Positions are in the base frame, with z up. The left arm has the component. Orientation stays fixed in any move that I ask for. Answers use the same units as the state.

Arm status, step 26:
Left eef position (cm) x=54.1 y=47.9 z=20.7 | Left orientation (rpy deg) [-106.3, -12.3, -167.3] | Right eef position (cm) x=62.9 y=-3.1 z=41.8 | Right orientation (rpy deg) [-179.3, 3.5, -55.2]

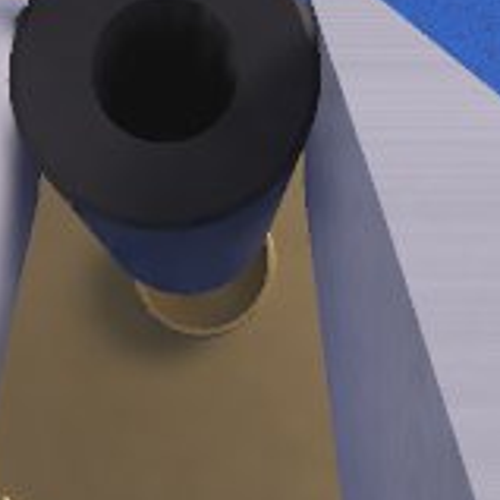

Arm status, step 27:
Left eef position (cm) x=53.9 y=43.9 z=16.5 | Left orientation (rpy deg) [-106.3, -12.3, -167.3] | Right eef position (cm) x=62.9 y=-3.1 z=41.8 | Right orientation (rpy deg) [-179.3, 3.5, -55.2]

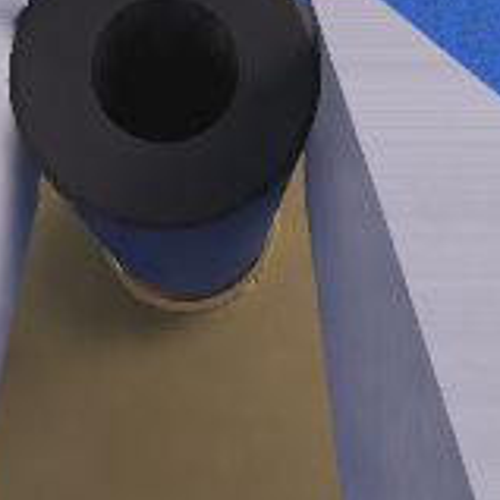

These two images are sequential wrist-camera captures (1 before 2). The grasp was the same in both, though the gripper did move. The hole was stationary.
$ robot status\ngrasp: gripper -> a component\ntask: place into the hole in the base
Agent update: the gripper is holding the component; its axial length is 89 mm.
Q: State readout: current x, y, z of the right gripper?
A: x=62.9 y=-3.1 z=41.8
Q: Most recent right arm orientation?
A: [-179.3, 3.5, -55.2]
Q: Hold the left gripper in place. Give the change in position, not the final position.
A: x=0.0 y=0.0 z=0.0
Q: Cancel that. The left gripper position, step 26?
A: x=54.1 y=47.9 z=20.7
